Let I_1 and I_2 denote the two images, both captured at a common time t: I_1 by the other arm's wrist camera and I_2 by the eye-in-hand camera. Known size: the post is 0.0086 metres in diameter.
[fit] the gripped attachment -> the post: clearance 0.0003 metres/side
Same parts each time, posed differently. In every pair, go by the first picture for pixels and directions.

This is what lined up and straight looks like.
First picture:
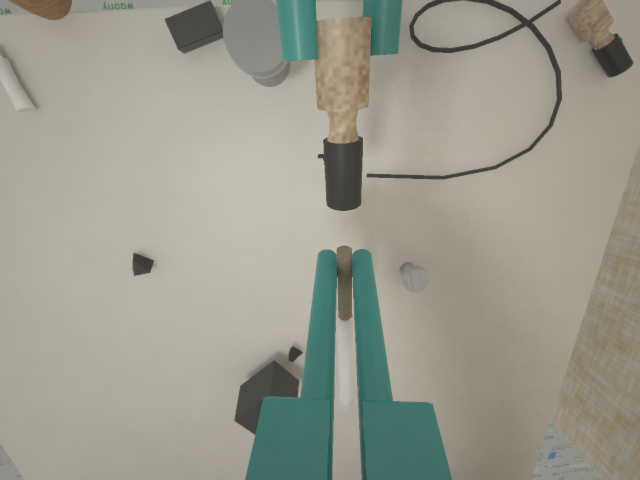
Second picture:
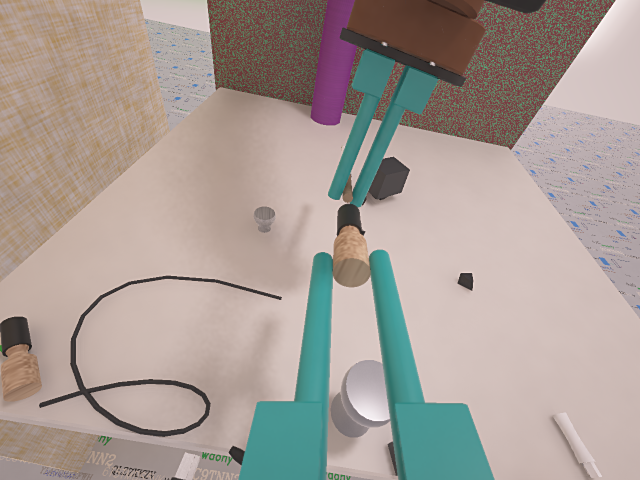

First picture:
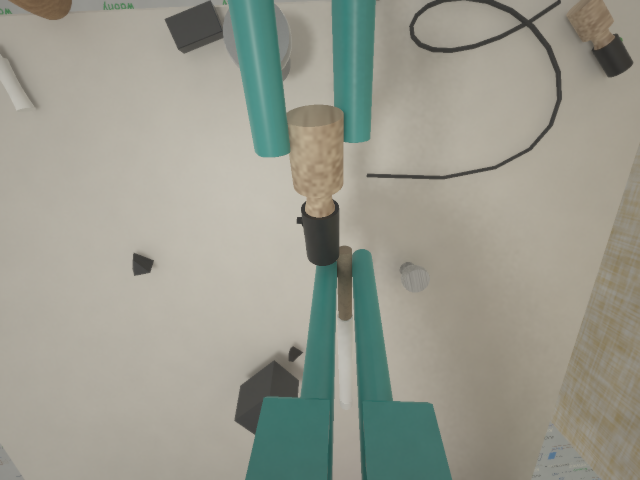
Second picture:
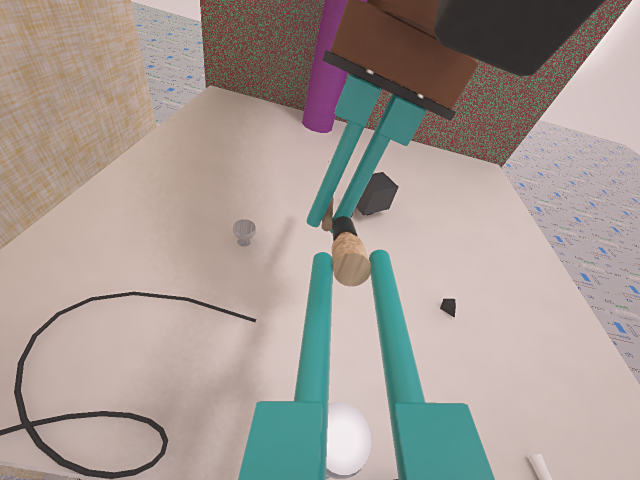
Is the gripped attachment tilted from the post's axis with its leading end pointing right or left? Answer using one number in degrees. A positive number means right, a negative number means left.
0
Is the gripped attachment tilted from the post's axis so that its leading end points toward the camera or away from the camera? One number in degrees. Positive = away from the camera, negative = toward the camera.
11
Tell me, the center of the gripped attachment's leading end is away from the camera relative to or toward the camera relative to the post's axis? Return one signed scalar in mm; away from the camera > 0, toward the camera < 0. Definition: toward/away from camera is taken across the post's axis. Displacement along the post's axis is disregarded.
-5.9
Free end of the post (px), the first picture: [344, 249]
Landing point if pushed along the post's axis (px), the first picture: [323, 257]
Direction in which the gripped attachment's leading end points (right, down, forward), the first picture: [0.05, 0.72, 0.69]

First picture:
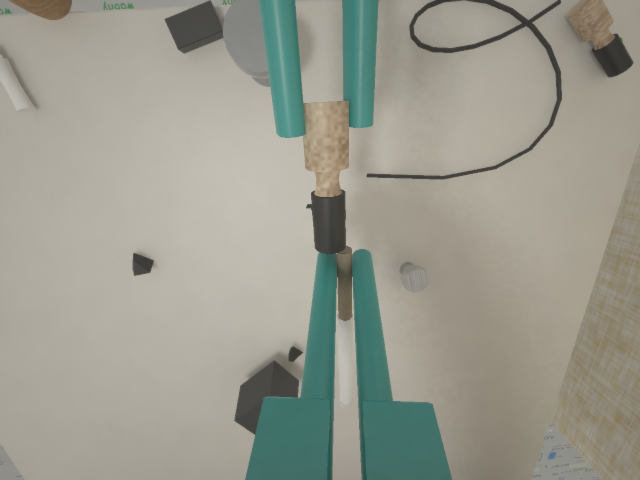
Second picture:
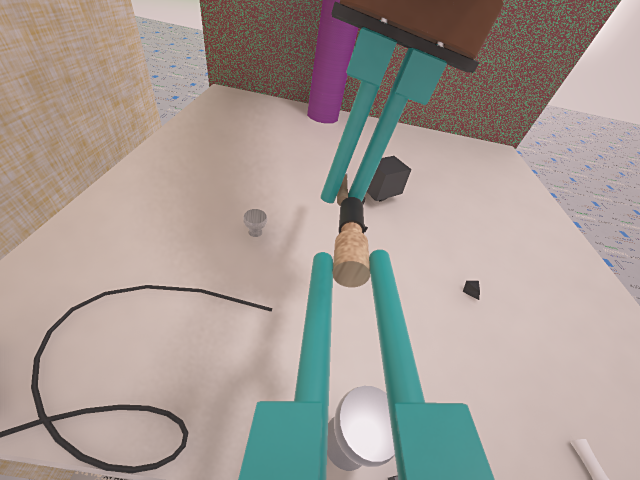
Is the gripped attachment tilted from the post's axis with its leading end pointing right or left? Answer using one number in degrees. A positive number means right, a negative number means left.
0
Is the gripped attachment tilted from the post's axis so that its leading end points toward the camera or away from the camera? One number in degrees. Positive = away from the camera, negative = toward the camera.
-6
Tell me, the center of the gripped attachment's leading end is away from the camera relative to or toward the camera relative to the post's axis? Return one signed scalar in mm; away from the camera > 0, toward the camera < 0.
1.4
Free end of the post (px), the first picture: [344, 249]
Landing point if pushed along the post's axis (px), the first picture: [330, 248]
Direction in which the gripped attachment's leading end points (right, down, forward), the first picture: [0.05, 0.89, 0.45]

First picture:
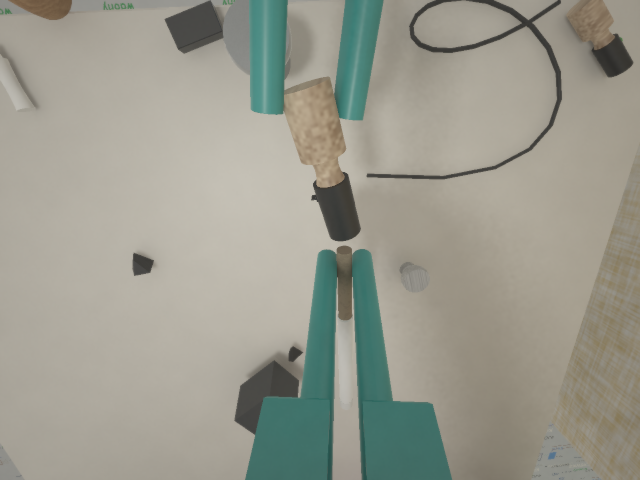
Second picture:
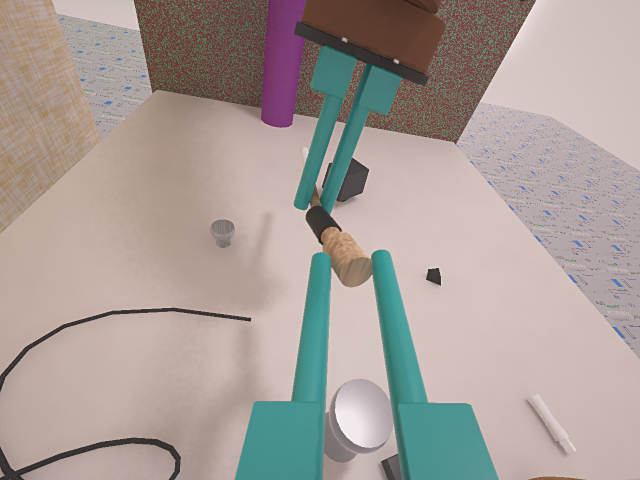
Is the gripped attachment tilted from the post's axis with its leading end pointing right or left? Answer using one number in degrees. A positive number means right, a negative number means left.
12
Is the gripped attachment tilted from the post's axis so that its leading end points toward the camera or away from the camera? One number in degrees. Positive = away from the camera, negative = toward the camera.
4
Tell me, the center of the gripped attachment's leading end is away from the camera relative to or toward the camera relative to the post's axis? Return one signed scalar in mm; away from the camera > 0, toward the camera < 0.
1.9
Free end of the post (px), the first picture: [344, 249]
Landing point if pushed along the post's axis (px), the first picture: [345, 247]
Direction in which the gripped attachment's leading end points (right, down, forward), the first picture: [0.27, 0.78, 0.57]

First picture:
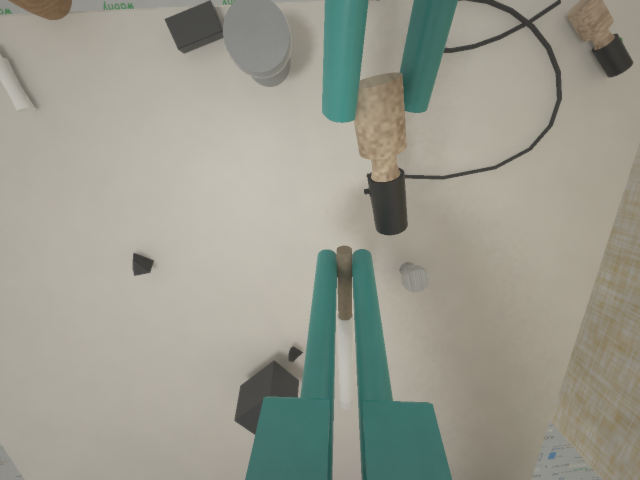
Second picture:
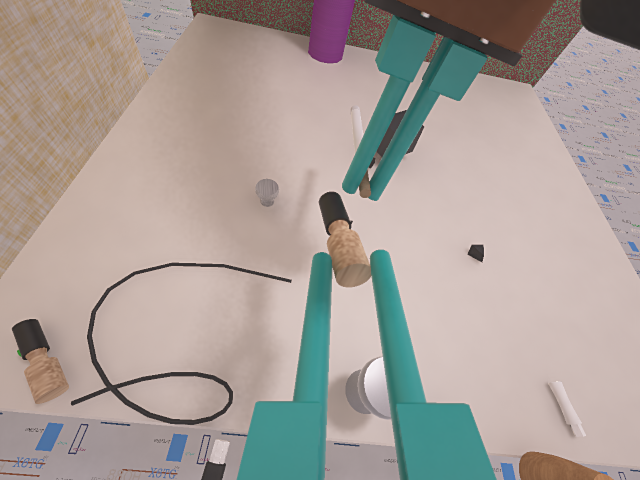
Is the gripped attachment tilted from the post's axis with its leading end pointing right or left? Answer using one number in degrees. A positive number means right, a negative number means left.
10
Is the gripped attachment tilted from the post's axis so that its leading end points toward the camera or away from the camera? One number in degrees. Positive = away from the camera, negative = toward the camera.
6
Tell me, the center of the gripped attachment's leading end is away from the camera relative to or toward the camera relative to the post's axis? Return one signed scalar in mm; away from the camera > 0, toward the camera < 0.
10.4
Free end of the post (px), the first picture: [344, 249]
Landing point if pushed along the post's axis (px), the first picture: [389, 241]
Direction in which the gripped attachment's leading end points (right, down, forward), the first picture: [0.24, 0.77, 0.59]
